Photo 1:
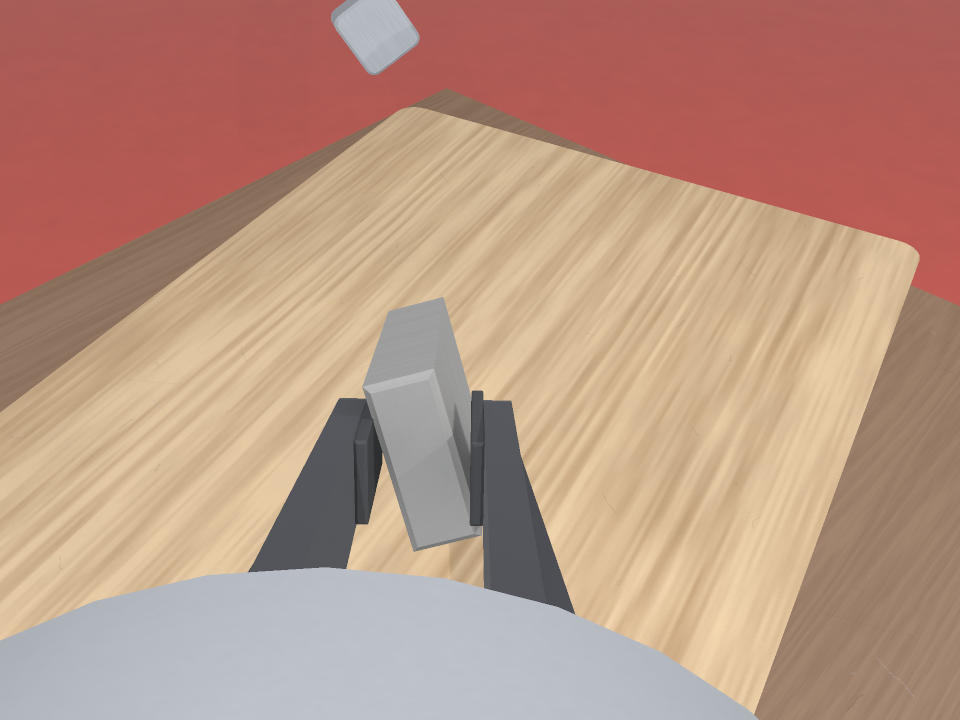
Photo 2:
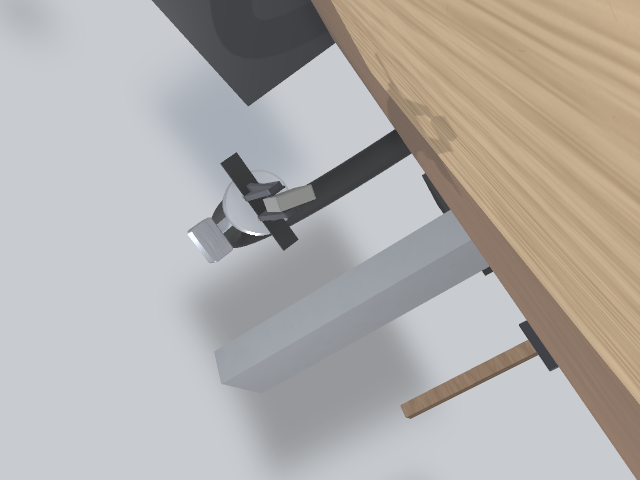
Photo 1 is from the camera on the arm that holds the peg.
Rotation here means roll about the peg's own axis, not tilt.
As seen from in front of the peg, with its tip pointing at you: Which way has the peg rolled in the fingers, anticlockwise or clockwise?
Clockwise

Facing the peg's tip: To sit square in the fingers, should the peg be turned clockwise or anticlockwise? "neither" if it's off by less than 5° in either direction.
Anticlockwise

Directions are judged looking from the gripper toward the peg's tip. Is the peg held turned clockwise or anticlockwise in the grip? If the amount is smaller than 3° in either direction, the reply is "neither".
Anticlockwise

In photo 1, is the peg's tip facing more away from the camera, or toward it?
Away

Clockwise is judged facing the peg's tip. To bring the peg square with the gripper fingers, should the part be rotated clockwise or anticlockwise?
Anticlockwise
